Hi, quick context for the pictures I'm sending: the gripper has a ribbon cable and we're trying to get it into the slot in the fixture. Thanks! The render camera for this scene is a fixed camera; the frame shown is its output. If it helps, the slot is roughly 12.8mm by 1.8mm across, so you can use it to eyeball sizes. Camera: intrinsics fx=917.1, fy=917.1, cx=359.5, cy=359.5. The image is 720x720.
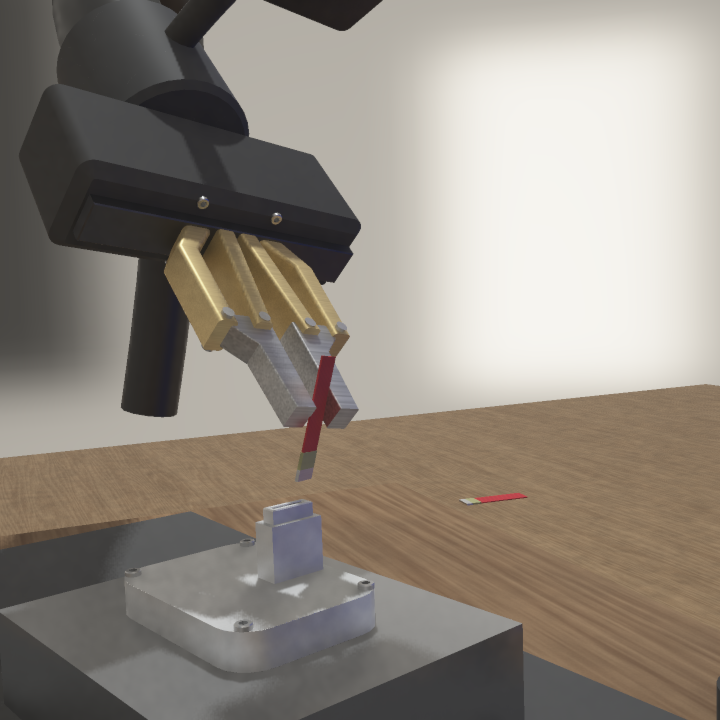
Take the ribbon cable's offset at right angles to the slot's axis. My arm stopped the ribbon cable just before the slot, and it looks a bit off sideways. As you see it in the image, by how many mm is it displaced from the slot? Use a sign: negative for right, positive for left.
-6 mm
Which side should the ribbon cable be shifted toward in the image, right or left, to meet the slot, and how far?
Left, 6 mm
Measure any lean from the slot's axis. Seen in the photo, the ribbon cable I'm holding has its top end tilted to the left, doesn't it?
No
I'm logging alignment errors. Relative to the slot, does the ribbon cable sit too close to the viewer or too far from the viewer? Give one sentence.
It sits too close to the viewer.
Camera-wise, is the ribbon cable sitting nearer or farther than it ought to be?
nearer
